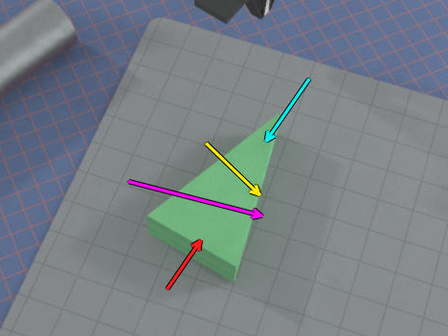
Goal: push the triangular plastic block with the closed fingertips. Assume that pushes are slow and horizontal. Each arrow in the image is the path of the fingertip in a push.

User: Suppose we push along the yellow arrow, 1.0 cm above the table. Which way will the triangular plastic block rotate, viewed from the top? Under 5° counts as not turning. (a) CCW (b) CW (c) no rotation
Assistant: b
